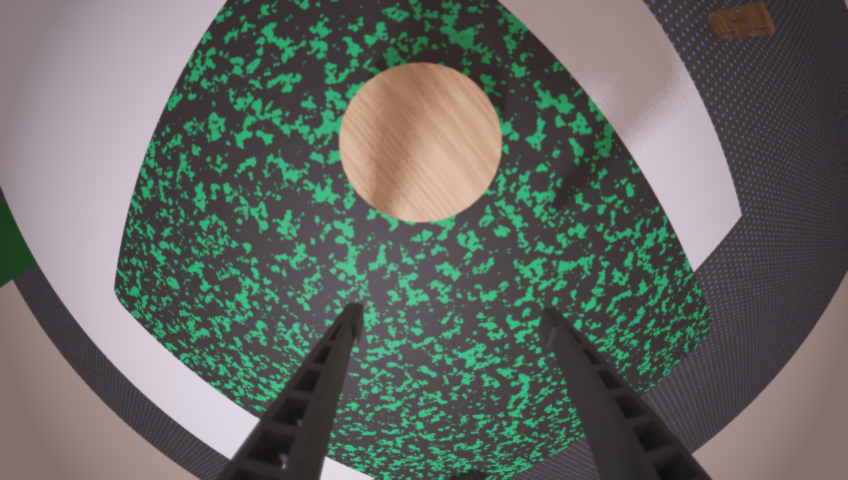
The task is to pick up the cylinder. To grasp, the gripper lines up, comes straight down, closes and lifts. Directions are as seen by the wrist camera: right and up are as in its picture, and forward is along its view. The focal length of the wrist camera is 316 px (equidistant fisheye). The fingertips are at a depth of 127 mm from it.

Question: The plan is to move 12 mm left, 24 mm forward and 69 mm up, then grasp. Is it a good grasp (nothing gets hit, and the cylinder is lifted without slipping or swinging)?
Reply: Yes

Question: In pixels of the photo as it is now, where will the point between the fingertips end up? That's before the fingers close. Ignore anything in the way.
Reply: (425, 164)

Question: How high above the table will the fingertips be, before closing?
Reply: 11 mm

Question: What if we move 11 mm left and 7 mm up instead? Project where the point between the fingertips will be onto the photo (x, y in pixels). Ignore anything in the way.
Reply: (427, 300)

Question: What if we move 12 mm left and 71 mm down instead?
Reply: (426, 455)
